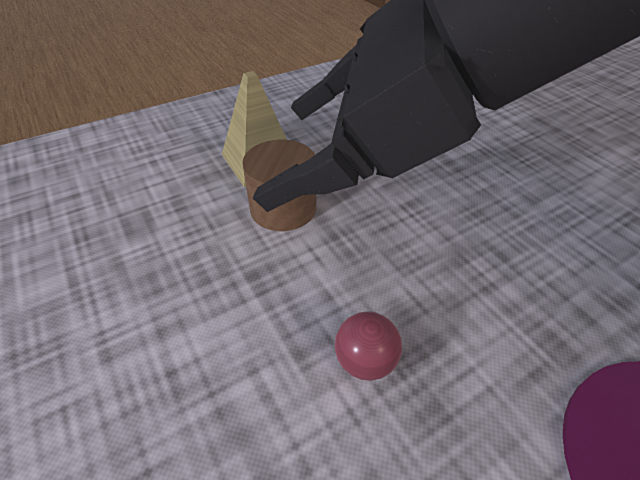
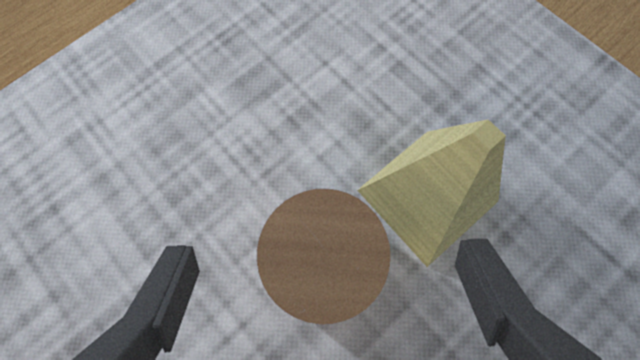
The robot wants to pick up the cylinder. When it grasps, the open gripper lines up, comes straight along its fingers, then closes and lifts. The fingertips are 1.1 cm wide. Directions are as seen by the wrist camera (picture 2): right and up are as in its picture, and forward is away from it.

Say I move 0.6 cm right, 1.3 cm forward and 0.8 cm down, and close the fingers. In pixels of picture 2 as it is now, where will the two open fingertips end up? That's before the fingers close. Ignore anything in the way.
(226, 272) and (459, 267)

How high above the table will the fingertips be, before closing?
2.9 cm

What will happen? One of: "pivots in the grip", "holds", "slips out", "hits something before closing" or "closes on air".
holds

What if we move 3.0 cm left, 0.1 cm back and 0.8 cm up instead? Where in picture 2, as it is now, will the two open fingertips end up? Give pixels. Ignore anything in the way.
(97, 230) and (357, 224)

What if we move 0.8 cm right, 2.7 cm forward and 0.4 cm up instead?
(242, 233) and (452, 229)
